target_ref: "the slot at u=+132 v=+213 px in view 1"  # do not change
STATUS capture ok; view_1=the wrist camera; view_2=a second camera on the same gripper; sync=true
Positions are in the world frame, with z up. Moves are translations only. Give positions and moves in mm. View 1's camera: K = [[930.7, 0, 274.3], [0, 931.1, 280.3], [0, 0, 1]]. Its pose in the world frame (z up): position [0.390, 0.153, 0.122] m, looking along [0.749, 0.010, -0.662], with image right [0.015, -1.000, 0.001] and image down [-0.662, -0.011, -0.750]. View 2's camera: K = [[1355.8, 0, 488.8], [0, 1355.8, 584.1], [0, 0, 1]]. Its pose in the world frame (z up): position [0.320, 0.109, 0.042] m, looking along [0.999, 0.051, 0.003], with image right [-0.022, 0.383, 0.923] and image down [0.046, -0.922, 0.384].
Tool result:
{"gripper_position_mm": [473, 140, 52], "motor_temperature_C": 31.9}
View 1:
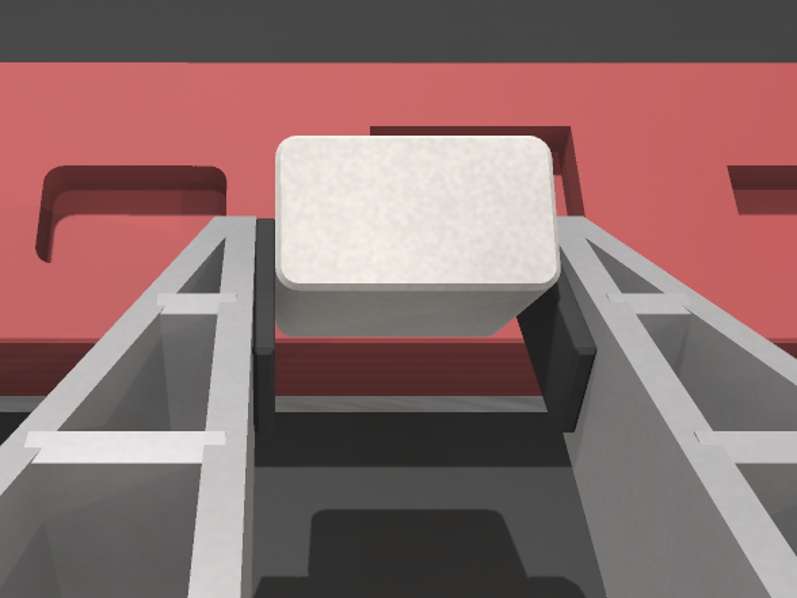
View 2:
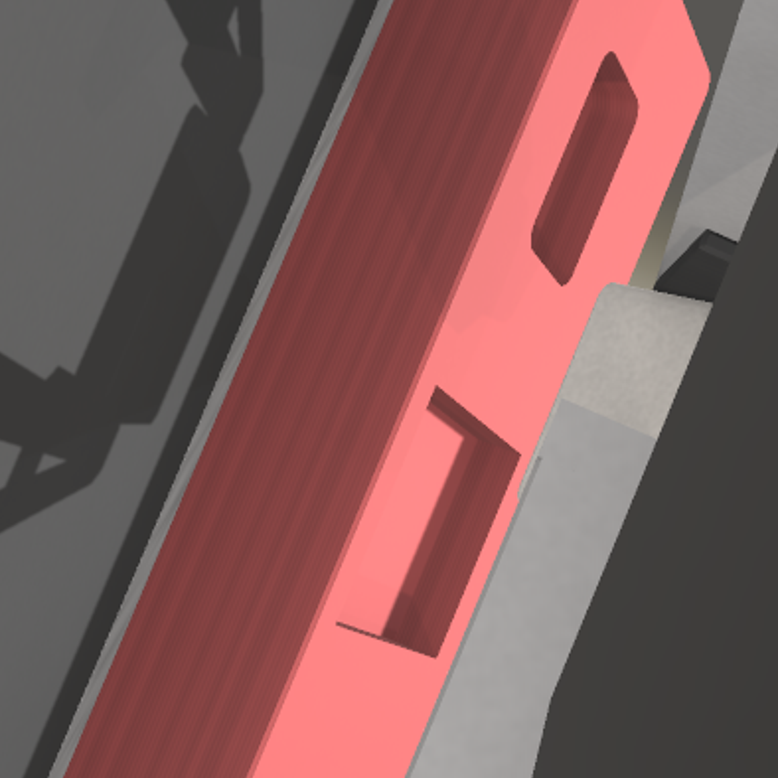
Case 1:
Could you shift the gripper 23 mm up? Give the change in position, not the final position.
[0, 0, 23]
